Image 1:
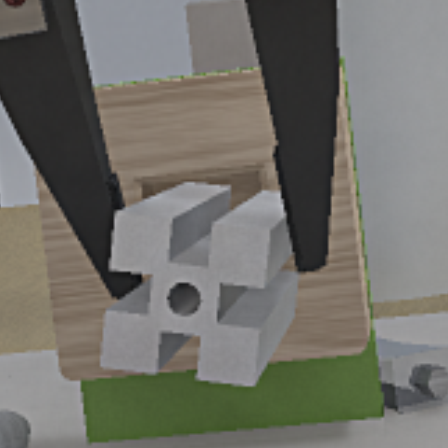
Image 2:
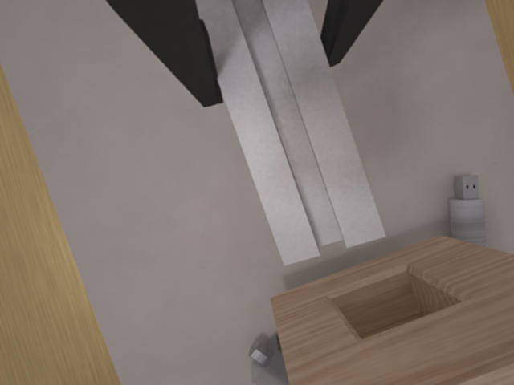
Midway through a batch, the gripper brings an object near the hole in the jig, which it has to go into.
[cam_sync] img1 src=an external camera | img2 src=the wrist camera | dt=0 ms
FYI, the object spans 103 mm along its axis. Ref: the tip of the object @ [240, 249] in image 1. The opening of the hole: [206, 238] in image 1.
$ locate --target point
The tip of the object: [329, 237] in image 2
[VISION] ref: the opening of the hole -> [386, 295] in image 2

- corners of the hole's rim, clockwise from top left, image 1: [139, 184], [258, 171], [272, 292], [154, 304]
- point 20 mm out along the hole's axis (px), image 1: [196, 247]
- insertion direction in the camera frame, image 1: [0.15, -0.09, 0.98]
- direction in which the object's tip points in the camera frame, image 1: [0.15, -0.06, 0.99]
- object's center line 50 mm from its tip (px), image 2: [280, 95]
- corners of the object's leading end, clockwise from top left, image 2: [289, 237], [364, 214], [386, 236], [284, 265]
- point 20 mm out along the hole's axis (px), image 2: [367, 240]
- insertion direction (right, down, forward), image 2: [0.33, 0.94, 0.04]
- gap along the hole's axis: 25.1 mm
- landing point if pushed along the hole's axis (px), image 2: [353, 306]
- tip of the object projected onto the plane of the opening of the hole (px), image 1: [250, 237]
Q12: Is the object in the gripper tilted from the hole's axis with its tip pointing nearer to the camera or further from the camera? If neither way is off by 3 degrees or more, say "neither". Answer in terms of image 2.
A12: neither
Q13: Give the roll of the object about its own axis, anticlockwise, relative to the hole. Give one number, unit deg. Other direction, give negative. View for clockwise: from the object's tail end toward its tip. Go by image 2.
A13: -13
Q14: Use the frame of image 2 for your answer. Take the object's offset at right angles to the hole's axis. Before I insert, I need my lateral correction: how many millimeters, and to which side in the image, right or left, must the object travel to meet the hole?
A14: 11.6 mm, right
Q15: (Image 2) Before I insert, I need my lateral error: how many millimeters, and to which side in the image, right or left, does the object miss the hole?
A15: 11.6 mm, left
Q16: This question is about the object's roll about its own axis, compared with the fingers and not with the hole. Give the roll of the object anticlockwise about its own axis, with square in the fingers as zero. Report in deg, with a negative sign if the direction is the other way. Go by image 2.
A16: -16
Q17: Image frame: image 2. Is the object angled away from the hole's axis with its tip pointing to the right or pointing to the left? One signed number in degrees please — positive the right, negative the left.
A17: 0
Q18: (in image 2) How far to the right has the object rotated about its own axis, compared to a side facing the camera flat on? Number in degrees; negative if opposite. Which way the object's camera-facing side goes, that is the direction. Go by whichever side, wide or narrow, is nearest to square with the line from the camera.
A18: -1
